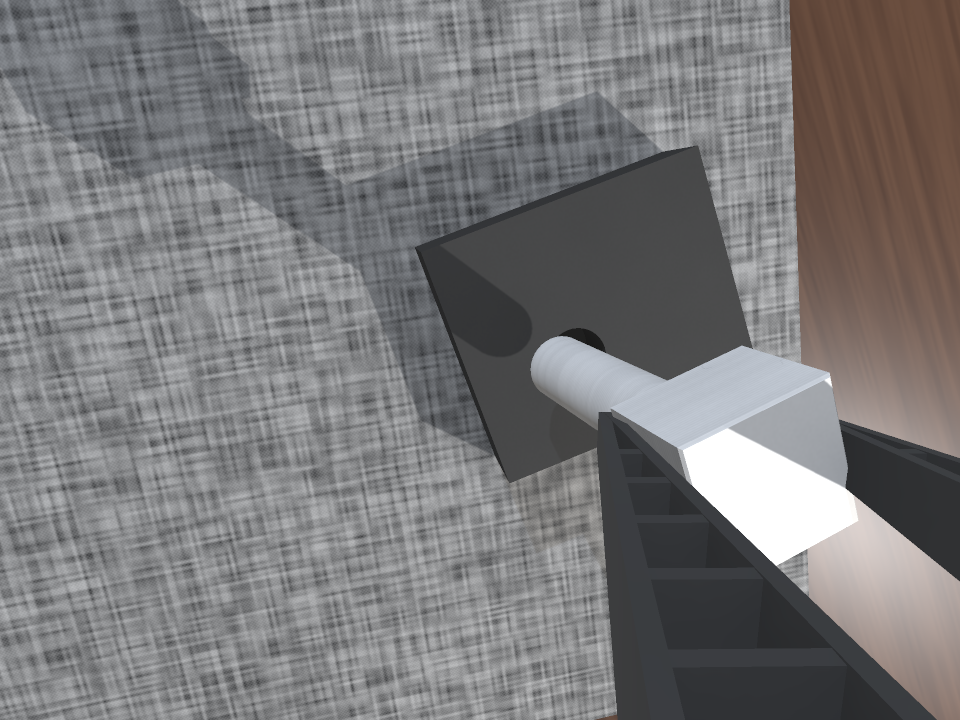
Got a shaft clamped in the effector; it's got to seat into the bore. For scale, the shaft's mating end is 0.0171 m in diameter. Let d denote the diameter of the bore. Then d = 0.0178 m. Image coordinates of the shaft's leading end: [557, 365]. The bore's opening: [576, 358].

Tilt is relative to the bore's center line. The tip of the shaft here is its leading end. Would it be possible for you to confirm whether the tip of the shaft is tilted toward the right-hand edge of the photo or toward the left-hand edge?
It is tilted toward the left-hand edge.
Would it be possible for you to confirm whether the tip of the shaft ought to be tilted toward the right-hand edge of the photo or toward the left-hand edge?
It ought to be tilted toward the right-hand edge.
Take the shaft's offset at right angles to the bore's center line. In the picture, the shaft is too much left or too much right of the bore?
Too much left
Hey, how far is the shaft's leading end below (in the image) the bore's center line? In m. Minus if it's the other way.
-0.0008
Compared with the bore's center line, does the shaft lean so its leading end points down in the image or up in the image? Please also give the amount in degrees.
Up, 1°
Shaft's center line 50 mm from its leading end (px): [652, 418]
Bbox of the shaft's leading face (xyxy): [534, 341, 579, 388]
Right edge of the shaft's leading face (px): [579, 363]
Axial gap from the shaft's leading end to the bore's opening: 0.0124 m
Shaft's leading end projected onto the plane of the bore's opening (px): [545, 356]
